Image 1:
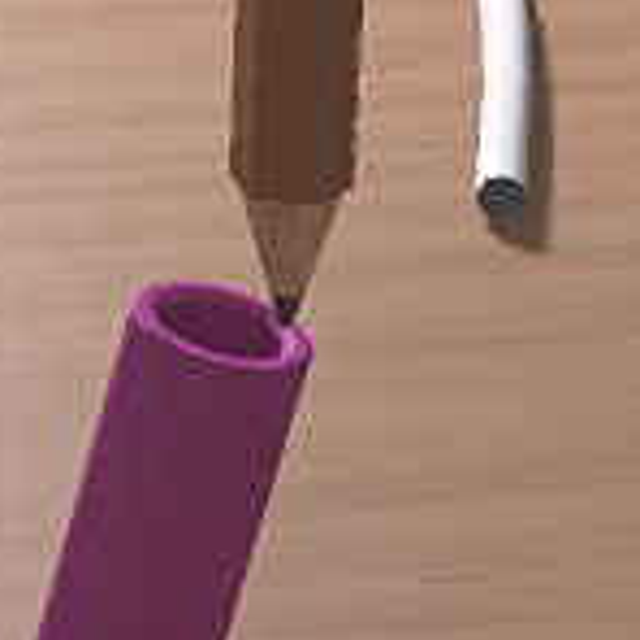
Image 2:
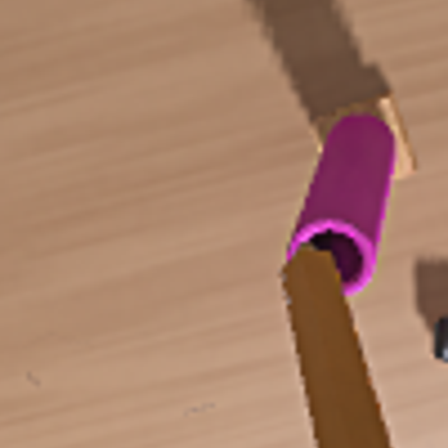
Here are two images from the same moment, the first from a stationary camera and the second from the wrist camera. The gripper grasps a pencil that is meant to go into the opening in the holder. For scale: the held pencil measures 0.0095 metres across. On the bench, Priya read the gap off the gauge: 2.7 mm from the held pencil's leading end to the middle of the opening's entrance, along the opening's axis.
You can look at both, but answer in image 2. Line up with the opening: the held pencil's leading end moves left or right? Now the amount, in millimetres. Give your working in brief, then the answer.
Leading end at (303, 244), opening at (330, 259)
Gap along the axis ≈ 2.7 mm
Pushed straight in, it lands at (305, 237)
Its miss has a component of 30.8 px left
Scale that way ≈ 6.23 px/mm
Offset = 30.8 / 6.23 = 4.9 mm
Answer: 4.9 mm right
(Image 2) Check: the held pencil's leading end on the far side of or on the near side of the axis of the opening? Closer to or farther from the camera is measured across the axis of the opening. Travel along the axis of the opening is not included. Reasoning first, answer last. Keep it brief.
Image 2: leading end at (303, 244), opening at (330, 259)
Image 1: leading end at (285, 324), opening at (223, 323)
Let g be the gap along the axis, d the offset away from image 2's camera, and s the offset to the right in image 2
s ≈ -5.0 mm
In image 2 it looks -1.1 mm out along the axis: 0.42 g + 0.91 d + 0.02 s = -1.1
In image 1 it looks 1.2 mm out along the axis: 0.91 g + 0.4 d + 0.07 s = 1.2
Solving: g = 2.7 mm, d = -2.4 mm
Answer: near side
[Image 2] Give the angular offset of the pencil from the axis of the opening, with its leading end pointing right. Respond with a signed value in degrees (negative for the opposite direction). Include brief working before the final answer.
Leading end at (303, 244)
50 mm back along its center line: (343, 402)
If it were straight, that would be at (251, 404)
The difference has a component of 87.5 px right
At about 8.03 px/mm, that's 87.5 / 8.03 = 10.9 mm
Its tail end leans asin(10.9 / 50) = 13° that way, so its leading end points left
Answer: -13
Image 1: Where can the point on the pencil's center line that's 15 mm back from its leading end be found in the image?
(293, 138)
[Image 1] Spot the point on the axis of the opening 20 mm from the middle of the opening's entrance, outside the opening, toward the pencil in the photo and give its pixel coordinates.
(293, 85)
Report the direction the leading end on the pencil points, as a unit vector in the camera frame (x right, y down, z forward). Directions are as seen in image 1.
[-0.04, 0.94, 0.35]
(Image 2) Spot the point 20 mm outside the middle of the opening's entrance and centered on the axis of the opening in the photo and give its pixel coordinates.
(315, 314)
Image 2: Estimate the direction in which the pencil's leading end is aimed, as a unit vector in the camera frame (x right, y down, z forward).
[-0.23, -0.35, 0.91]
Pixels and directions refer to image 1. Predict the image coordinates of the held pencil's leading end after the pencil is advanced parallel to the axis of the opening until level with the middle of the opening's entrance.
(276, 357)
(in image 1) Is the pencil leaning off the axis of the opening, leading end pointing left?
no
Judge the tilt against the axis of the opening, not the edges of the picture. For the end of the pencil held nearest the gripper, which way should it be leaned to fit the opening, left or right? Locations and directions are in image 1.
right
